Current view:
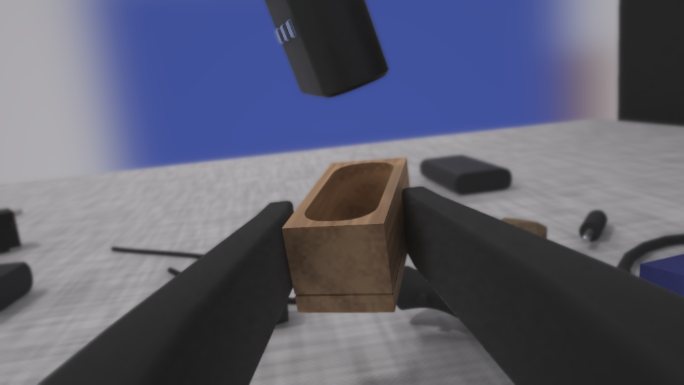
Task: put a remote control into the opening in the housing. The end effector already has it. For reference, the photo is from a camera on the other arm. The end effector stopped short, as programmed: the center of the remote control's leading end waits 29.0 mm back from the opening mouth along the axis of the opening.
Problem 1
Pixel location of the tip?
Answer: (341, 84)
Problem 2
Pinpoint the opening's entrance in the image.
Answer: (353, 187)
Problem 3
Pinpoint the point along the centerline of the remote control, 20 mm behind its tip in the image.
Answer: (312, 8)
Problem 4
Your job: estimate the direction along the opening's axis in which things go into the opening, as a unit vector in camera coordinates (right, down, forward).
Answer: [0.14, 0.94, 0.32]
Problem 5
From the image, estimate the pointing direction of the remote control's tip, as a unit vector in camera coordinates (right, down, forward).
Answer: [0.36, 0.89, 0.28]
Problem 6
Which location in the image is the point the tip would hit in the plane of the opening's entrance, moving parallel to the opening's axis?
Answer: (356, 190)
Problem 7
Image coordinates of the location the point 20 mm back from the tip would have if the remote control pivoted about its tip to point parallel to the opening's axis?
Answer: (329, 3)
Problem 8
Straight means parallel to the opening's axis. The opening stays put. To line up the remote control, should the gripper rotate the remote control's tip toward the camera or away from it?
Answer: Rotate the tip 2° away from the camera.
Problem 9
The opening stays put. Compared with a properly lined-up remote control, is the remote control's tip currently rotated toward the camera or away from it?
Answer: The tip is rotated 2° toward the camera.
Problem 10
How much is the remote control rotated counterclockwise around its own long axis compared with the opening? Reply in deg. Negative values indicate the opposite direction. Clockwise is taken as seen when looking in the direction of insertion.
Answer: 27
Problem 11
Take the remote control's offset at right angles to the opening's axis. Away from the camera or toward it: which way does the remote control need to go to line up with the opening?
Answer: away
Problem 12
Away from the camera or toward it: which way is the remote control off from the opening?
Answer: toward
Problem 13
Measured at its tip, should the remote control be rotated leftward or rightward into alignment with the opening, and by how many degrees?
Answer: Leftward, 13°
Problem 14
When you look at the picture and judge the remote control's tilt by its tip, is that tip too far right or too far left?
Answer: The tip is too far right.
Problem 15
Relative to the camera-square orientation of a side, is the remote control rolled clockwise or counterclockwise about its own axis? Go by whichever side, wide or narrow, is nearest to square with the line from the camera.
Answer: counterclockwise
